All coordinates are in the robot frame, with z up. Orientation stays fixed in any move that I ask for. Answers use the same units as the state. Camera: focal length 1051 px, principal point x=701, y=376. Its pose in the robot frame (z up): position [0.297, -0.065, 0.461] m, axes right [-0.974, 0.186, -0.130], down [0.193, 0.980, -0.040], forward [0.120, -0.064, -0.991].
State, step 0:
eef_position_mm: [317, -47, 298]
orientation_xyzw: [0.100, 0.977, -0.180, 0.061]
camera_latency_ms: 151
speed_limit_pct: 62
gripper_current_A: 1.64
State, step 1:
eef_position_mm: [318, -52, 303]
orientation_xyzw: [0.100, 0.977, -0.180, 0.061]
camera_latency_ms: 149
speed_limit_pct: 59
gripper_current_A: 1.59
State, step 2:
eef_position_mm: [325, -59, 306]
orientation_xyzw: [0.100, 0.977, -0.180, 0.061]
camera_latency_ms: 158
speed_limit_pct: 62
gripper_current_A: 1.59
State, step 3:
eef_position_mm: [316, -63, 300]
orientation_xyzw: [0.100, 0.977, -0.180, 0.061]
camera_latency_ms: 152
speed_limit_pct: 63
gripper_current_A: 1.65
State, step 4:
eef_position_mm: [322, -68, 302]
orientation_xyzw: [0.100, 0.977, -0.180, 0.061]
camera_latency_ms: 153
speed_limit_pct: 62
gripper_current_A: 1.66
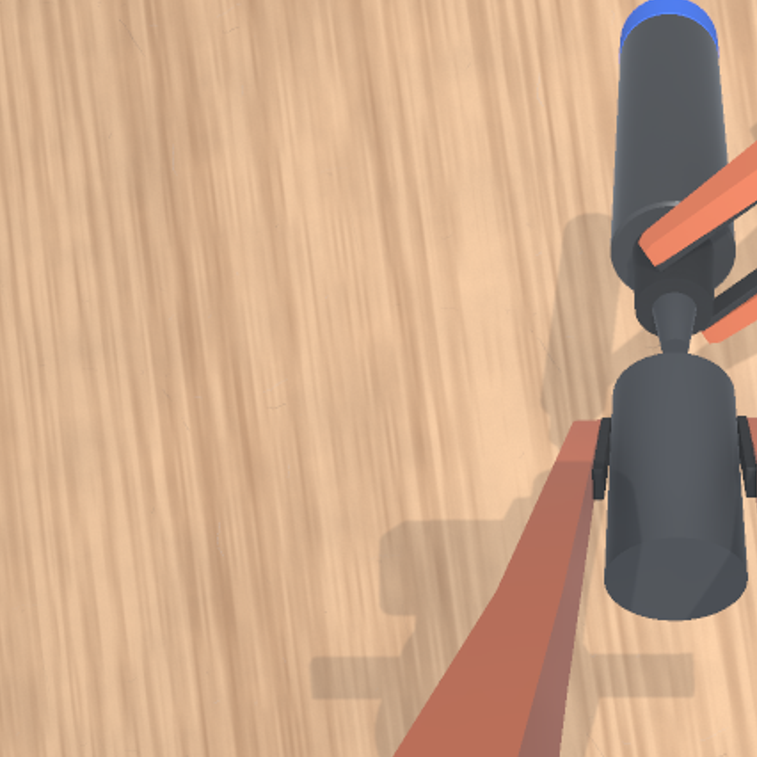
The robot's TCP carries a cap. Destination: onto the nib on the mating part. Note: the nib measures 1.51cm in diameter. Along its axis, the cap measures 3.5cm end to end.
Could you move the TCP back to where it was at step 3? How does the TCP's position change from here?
[-6, 5, -2]
